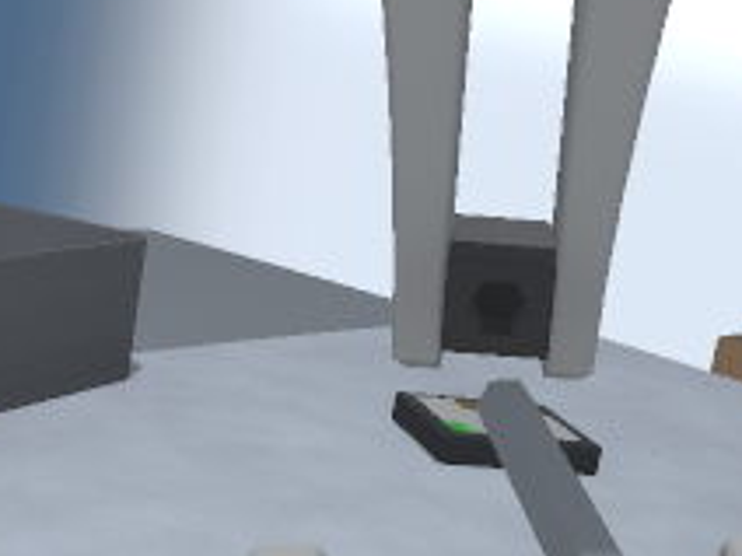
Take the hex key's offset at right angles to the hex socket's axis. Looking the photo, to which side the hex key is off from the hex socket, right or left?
Right
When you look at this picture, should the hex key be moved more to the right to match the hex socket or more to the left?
left
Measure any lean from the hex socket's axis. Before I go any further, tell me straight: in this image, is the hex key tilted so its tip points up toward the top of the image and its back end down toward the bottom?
Yes
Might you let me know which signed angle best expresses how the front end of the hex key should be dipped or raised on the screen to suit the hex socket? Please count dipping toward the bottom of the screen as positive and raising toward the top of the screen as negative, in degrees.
+2°
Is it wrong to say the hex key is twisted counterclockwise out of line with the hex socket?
No
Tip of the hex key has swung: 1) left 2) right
1
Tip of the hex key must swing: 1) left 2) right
2
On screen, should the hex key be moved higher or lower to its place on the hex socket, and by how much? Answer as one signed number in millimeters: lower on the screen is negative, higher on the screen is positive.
+6.6 mm
